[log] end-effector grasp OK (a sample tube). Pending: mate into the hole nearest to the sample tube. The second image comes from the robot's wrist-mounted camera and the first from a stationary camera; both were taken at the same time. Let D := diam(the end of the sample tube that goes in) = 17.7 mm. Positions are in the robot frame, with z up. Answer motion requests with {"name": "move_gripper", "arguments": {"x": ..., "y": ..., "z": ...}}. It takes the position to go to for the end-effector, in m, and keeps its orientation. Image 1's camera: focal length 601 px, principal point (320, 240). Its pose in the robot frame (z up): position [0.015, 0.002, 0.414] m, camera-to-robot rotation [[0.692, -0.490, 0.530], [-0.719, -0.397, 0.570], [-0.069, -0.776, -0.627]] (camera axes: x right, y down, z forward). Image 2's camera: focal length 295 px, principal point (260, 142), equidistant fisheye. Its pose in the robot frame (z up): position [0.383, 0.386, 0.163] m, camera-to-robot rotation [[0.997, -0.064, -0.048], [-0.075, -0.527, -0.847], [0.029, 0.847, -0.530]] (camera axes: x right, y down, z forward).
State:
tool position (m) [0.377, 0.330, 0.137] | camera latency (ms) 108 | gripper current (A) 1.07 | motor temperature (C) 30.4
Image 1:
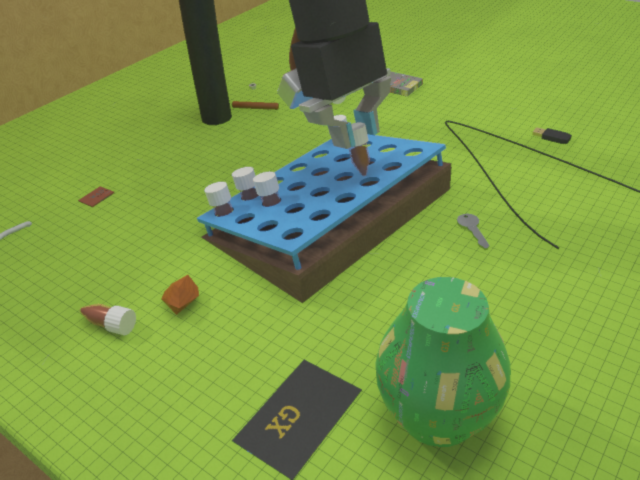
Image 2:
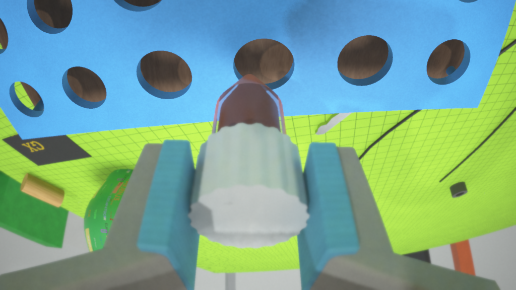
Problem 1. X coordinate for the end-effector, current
0.377
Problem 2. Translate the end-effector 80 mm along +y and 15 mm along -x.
{"name": "move_gripper", "arguments": {"x": 0.362, "y": 0.410, "z": 0.137}}
